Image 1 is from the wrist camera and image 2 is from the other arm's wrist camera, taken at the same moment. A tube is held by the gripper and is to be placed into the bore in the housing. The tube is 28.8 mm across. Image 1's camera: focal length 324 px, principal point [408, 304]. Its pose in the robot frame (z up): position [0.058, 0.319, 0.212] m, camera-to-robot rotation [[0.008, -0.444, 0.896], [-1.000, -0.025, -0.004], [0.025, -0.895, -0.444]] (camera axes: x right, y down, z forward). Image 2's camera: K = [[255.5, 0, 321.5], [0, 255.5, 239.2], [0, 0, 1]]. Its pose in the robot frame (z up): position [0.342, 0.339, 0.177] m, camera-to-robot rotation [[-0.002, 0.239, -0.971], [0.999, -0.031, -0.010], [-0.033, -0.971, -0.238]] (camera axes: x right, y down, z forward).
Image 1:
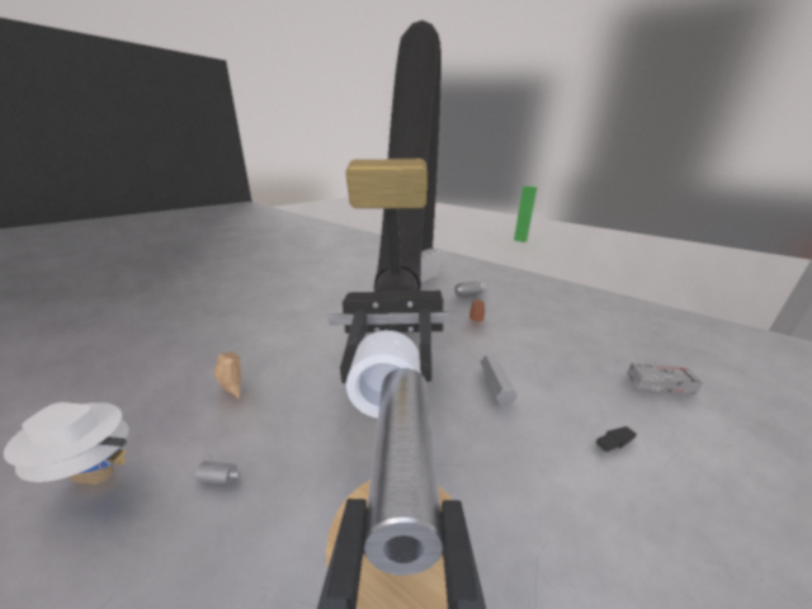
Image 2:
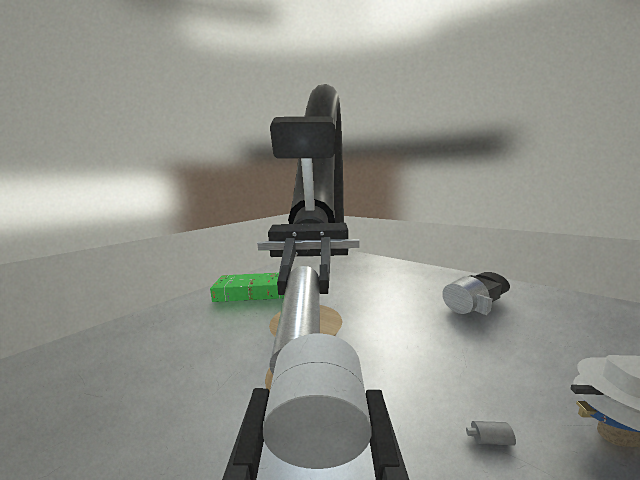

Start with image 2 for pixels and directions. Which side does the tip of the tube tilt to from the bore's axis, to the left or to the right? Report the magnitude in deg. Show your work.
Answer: Tip at [295, 366]
50 mm back along its center line: [300, 311]
If it were straight, that would be at [301, 311]
The difference has a component of 1.0 px to the left
At about 1.34 px/mm, that's 1.0 / 1.34 = 0.7 mm
Its rear end leans asin(0.7 / 50) = 1° that way, so its tip points to the right
Answer: 1° right
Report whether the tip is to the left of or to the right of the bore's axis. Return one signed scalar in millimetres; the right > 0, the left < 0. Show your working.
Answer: Tip at [295, 366], bore at [318, 367]
Gap along the axis ≈ 0.4 mm
Pushed straight in, it lands at [295, 366]
Its miss has a component of 23.0 px to the left
Scale that way ≈ 1.77 px/mm
Offset = 23.0 / 1.77 = 13.0 mm
Answer: -13.0
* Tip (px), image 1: [404, 387]
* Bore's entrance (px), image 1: [383, 387]
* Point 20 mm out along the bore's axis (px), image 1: [381, 408]
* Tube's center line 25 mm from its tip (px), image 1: [404, 413]
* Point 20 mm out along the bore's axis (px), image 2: [318, 341]
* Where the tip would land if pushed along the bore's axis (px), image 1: [404, 387]
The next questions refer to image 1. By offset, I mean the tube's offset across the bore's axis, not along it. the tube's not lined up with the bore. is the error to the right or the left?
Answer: to the right
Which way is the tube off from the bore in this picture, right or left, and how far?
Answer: Right, 12.8 mm
